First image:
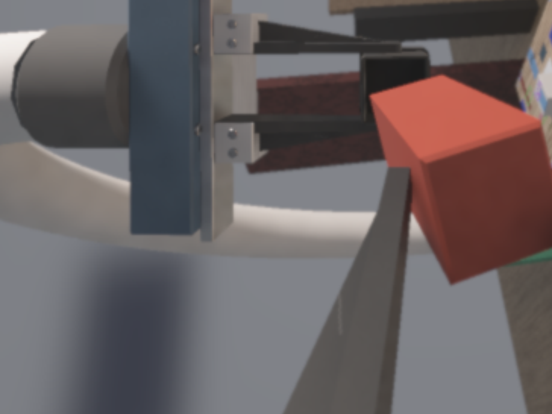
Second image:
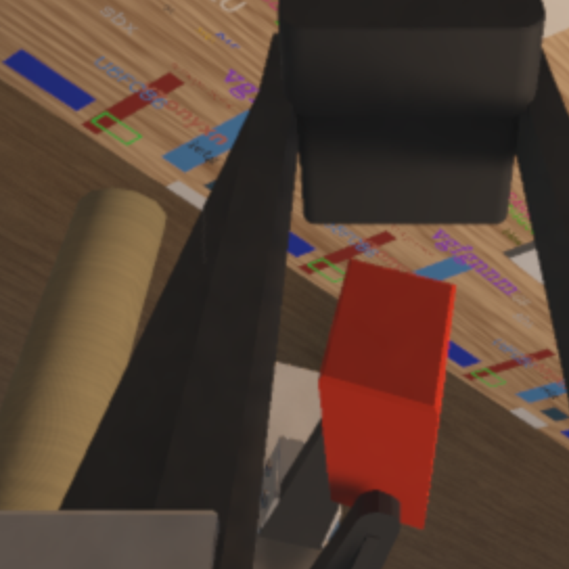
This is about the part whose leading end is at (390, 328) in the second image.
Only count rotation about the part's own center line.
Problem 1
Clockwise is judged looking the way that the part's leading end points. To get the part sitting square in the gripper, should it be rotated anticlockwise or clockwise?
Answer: clockwise
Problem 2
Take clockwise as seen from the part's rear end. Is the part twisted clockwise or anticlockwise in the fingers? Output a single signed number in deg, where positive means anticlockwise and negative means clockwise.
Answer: 14
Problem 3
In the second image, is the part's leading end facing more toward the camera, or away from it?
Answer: toward
